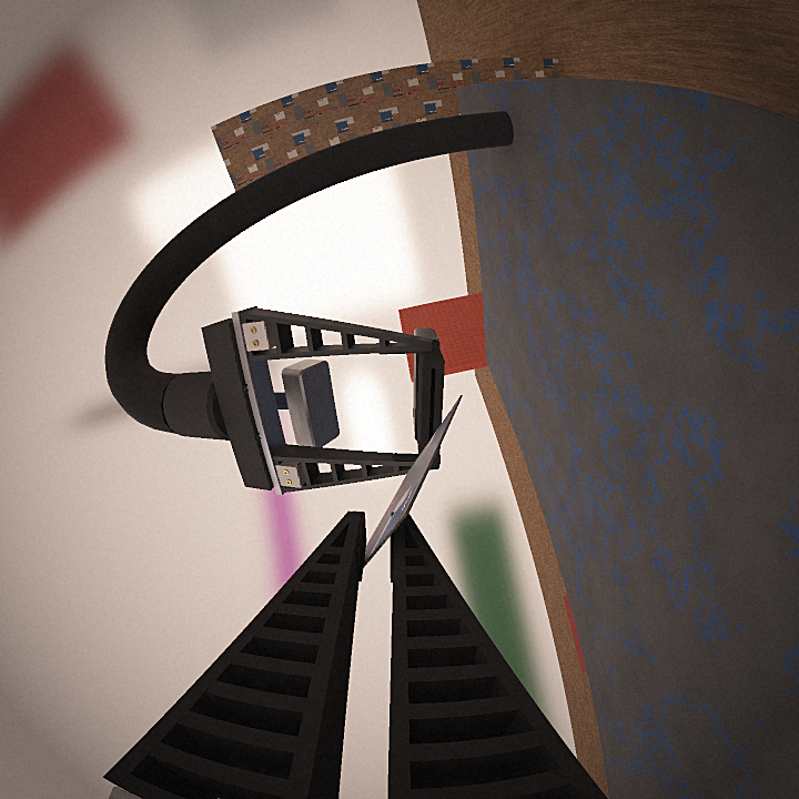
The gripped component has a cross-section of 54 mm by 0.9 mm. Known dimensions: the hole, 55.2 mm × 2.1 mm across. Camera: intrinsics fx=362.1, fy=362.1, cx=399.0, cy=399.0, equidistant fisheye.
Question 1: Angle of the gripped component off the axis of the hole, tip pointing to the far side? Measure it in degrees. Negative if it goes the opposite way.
4

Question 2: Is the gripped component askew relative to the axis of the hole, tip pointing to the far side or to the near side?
Far side

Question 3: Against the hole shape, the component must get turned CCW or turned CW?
CCW

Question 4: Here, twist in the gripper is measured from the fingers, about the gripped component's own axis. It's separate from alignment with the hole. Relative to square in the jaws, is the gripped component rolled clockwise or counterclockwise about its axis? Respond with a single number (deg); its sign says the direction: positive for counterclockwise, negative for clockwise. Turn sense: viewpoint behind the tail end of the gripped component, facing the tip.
-28

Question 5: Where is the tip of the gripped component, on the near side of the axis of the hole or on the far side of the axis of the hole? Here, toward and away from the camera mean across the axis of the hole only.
Far side

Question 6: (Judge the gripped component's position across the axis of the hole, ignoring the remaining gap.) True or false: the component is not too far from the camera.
False

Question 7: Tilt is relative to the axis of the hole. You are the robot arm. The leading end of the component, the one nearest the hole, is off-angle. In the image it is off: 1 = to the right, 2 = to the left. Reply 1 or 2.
1

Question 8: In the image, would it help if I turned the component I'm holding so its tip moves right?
No
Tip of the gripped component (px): (433, 436)
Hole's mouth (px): (431, 418)
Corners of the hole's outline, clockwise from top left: (431, 368), (435, 368), (431, 462), (427, 462)
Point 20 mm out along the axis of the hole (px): (435, 437)
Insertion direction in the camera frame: [0.00, -0.39, 0.92]
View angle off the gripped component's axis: 31°
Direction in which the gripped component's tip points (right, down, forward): [0.31, -0.37, 0.88]
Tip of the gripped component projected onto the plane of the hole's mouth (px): (431, 425)
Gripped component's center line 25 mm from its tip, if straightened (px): (438, 464)
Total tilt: 18°
